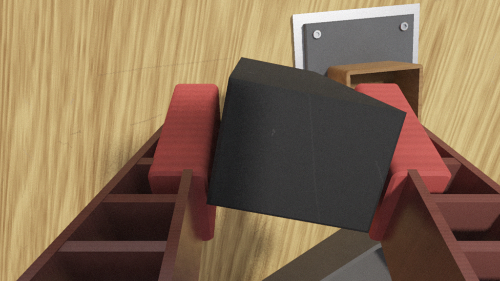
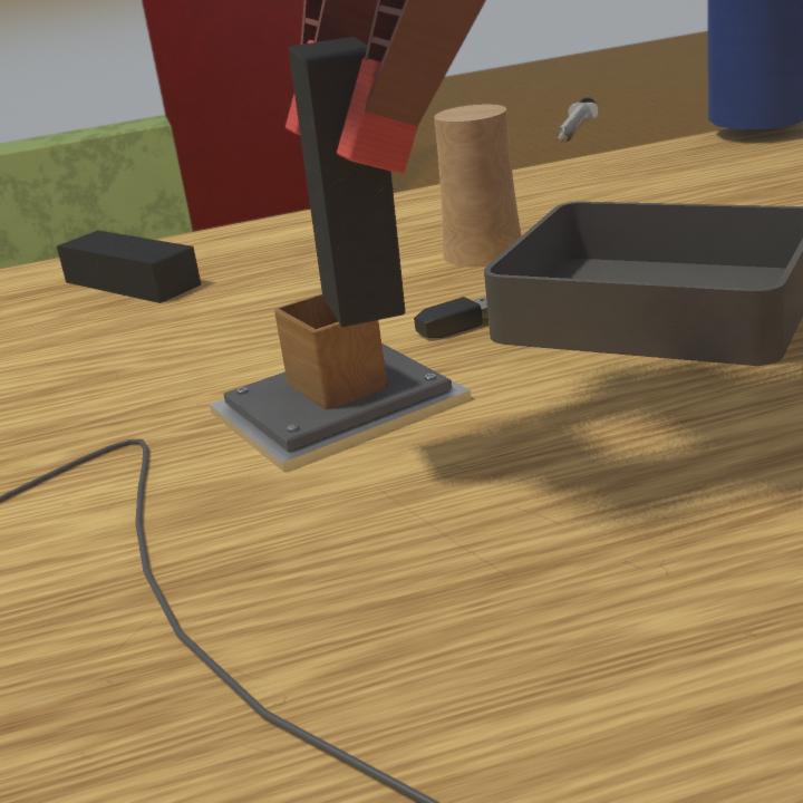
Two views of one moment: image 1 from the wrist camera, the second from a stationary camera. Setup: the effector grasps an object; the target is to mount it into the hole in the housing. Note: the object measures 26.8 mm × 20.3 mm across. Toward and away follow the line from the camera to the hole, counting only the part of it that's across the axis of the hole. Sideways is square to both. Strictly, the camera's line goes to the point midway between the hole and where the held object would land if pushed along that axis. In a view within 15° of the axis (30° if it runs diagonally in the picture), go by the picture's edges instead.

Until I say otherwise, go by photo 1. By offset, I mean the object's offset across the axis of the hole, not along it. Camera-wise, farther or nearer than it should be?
Nearer
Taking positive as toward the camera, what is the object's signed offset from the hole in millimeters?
+46.8 mm
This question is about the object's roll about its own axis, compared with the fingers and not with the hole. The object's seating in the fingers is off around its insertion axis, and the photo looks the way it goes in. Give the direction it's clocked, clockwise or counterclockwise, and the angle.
clockwise, 11°
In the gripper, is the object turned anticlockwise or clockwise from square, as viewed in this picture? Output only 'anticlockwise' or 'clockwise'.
clockwise
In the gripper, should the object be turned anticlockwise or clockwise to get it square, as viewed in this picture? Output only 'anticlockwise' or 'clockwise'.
anticlockwise
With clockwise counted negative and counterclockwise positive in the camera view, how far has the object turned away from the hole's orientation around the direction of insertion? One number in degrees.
-16°
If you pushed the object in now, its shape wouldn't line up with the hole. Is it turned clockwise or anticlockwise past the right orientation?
It's turned clockwise past it.
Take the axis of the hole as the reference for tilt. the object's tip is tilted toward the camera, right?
no
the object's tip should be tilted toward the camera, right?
yes
